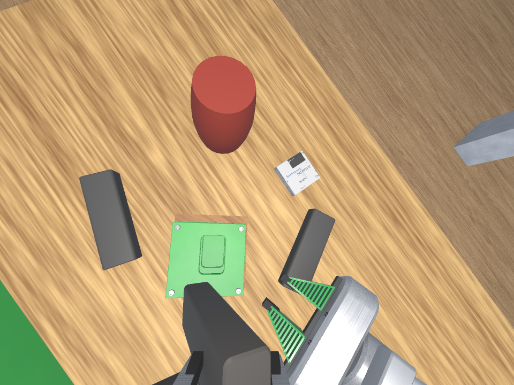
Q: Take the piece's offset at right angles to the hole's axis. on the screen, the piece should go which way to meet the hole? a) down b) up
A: b
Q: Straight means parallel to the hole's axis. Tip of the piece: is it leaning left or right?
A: Left.
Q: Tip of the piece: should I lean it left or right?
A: Right.
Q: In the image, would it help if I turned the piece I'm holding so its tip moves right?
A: Yes
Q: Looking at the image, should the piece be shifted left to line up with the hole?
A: No
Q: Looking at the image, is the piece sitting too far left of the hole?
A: Yes
